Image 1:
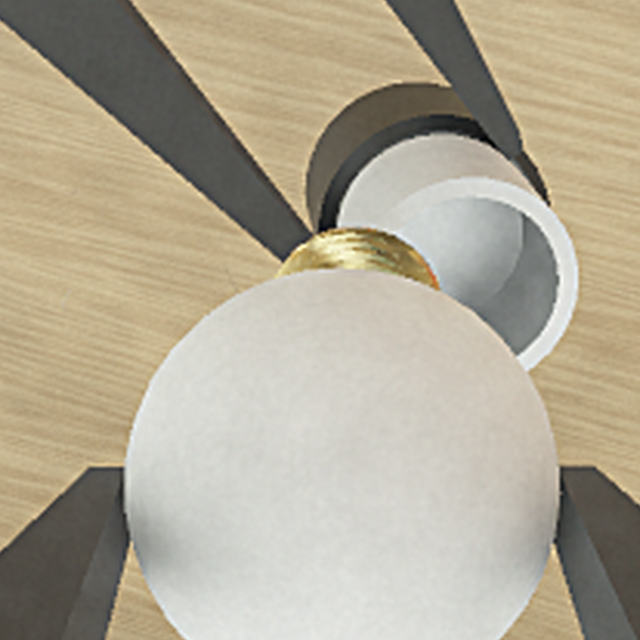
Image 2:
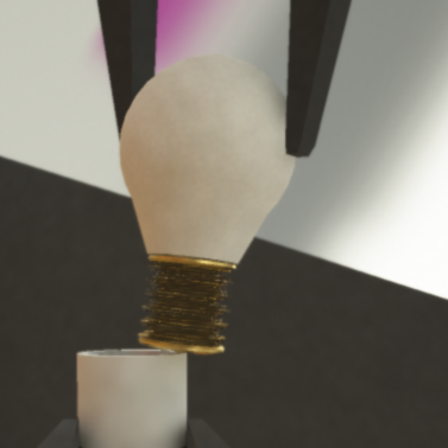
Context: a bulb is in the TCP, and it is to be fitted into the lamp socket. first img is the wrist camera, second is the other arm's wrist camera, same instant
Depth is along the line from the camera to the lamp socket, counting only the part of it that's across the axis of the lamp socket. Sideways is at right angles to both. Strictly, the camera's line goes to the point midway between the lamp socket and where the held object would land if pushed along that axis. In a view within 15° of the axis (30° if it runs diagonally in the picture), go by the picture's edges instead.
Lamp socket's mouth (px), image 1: [466, 287]
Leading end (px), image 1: [356, 306]
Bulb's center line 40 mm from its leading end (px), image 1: [334, 565]
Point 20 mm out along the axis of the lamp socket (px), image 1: [518, 379]
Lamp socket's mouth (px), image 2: [131, 352]
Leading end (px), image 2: [180, 347]
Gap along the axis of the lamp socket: 1.0 mm
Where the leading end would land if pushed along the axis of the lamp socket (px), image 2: [180, 354]
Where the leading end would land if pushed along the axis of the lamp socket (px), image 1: [355, 301]

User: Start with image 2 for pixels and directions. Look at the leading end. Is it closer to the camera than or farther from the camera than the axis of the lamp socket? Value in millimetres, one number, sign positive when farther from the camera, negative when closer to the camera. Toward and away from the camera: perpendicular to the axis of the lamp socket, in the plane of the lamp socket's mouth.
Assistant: -4.4

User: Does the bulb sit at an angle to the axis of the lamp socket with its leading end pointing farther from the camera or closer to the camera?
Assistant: Farther

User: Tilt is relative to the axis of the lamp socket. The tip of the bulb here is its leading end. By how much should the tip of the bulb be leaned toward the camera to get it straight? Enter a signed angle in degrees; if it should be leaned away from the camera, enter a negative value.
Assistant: 3°

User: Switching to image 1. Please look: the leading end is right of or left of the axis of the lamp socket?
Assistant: Left

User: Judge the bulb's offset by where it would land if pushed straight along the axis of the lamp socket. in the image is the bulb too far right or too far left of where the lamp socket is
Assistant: too far left
